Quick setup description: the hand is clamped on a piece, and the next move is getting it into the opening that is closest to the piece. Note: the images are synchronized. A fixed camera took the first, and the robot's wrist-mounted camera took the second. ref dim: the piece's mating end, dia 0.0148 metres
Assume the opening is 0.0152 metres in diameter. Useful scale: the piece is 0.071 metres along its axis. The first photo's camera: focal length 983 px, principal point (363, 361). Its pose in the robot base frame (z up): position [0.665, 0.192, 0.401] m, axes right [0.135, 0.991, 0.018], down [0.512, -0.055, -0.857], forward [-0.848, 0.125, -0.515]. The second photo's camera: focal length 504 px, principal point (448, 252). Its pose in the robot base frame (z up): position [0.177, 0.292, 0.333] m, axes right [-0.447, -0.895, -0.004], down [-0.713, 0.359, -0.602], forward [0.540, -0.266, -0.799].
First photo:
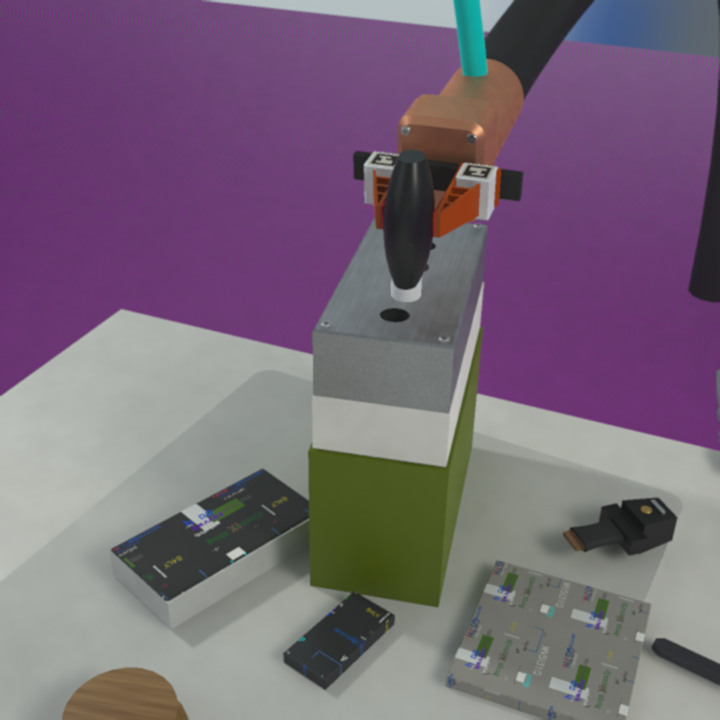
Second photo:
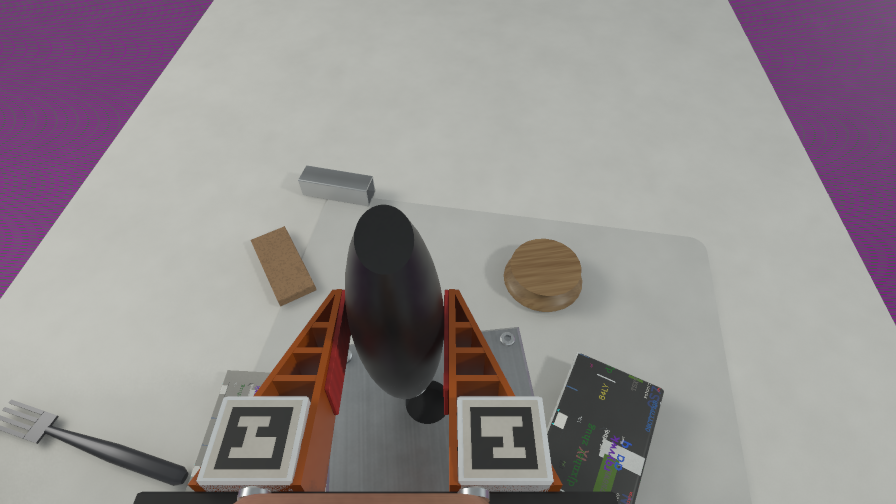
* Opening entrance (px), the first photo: (394, 315)
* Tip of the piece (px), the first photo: (405, 295)
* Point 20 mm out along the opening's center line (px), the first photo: (396, 279)
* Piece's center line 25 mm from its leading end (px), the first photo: (407, 248)
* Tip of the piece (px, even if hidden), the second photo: (407, 376)
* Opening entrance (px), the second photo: (427, 401)
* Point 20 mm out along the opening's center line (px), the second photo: (425, 377)
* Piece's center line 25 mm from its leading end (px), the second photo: (401, 340)
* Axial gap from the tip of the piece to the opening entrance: 14 mm
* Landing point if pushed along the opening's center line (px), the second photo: (410, 393)
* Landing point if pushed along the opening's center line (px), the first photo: (404, 319)
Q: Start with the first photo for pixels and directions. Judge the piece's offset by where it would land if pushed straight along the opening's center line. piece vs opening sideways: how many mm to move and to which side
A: 5 mm, left
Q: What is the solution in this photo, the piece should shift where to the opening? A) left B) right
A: A
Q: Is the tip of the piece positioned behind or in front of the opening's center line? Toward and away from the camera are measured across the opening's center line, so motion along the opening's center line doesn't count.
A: In front
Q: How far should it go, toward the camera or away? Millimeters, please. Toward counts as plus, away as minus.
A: -4 mm
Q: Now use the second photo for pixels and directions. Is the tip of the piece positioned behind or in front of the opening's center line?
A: Behind
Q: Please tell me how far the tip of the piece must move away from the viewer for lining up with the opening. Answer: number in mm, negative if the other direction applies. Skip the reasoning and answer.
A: -4
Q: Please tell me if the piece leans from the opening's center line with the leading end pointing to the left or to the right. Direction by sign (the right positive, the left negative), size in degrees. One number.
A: 0.0
